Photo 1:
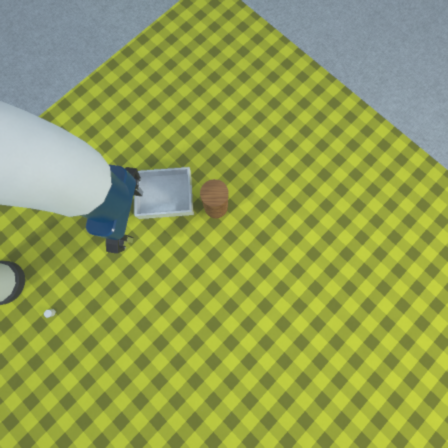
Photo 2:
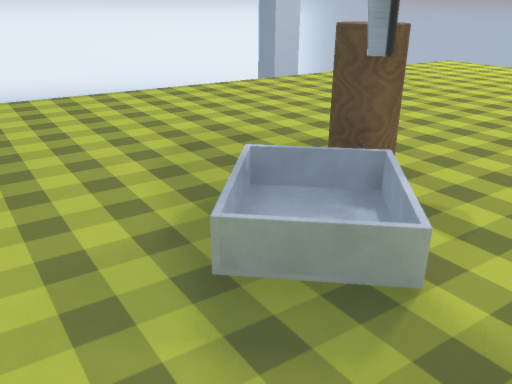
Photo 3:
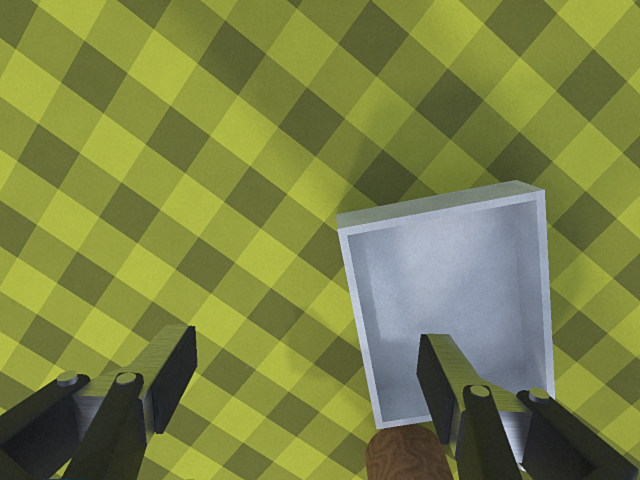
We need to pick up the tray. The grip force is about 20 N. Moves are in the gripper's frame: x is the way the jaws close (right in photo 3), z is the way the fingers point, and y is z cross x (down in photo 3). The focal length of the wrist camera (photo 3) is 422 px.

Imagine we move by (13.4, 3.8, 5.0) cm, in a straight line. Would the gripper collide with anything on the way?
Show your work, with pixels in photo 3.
Path of the gripper's tip: (307, 349) to (590, 373)
Height above the table: 10.0 cm to 4.9 cm
Nothing is in the way.
Answer: No

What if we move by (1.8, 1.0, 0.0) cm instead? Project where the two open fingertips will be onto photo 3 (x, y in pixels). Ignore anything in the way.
(251, 374) and (468, 382)

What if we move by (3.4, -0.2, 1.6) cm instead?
(299, 322) and (500, 330)

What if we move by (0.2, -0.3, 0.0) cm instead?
(203, 339) and (425, 347)

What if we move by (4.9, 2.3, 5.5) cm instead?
(335, 331) and (491, 337)

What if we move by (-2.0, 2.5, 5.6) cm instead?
(193, 329) and (347, 334)

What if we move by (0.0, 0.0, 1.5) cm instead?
(208, 324) and (409, 331)

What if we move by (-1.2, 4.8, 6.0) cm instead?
(213, 366) and (361, 372)
